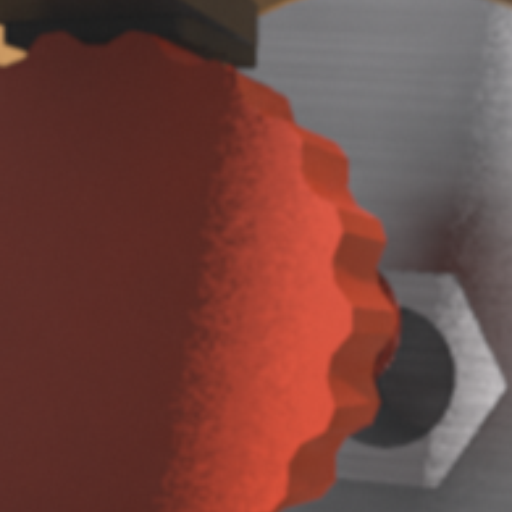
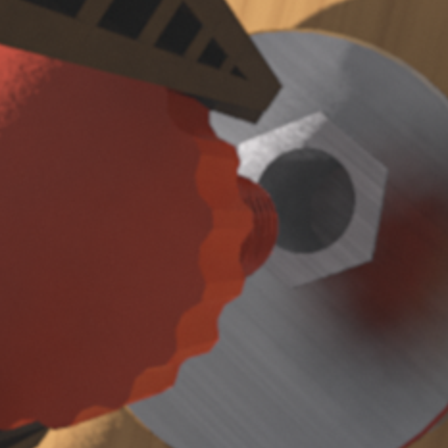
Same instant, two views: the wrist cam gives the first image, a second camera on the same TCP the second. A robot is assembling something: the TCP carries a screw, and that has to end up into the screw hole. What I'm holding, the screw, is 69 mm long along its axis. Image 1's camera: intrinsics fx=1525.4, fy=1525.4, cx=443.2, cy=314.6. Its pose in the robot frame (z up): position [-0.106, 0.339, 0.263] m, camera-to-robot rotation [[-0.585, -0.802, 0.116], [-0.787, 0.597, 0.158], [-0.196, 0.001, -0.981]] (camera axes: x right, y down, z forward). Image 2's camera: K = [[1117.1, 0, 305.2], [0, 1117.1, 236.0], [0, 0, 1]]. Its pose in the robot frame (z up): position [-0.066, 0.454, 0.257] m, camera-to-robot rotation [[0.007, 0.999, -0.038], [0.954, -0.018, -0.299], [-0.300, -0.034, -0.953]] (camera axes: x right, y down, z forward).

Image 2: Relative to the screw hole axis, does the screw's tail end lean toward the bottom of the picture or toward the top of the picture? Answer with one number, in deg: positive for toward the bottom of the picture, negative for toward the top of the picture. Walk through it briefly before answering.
Leading end at x=227, y=226
50 mm back along its center line: x=95, y=227
If it were straight, that would be at x=89, y=211
The difference has a component of 15.1 px toward the bottom of the picture
At about 7.5 px/mm, that's 15.1 / 7.5 = 2.0 mm
Its tail end leans asin(2.0 / 50) = 2° that way, so its leading end points toward the top of the picture
Final answer: 2
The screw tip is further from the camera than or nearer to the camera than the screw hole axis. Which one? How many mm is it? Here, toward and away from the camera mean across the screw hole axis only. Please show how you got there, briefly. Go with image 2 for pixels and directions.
Image 2: leading end at x=227, y=226, screw hole at x=303, y=200
Image 1: leading end at x=330, y=323, screw hole at x=385, y=376
Let g be the gap along the axis, d the offset away from image 2's camera, and s the offset downward in image 2
s ≈ 7.2 mm
In image 2 it looks 12.3 mm out along the axis: 0.31 g + 0.95 d - 0.05 s = 12.3
In image 1 it looks 5.9 mm out along the axis: 0.24 g - 0.93 d + 0.28 s = 5.9
Solving: g = 30.0 mm, d = 3.6 mm
Final answer: 3.6 mm further
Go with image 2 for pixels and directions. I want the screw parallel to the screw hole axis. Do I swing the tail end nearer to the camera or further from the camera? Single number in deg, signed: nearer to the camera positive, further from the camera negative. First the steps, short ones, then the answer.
If it were straight, the screw would be seen about 22° from end-on
It's seen about 20° from end-on
Its tail end leans 22 - 20 = 2° nearer to the camera, so its leading end points further from the camera
Final answer: -2
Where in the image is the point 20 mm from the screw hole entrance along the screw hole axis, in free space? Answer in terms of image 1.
x=350, y=382
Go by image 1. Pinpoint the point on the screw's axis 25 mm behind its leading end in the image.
x=262, y=319
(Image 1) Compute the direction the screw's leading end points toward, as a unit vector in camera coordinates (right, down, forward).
[0.23, 0.02, 0.97]
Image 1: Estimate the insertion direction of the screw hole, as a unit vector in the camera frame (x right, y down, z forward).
[0.20, 0.00, 0.98]
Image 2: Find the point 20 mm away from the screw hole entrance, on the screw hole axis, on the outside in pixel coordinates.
x=271, y=193
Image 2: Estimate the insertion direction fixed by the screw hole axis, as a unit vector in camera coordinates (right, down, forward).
[0.30, 0.03, 0.95]
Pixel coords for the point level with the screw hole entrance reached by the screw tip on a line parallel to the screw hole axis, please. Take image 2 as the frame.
x=281, y=233
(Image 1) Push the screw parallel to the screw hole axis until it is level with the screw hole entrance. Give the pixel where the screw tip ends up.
x=384, y=322
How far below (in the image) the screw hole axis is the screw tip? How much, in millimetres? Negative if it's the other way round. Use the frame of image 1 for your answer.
-8.0
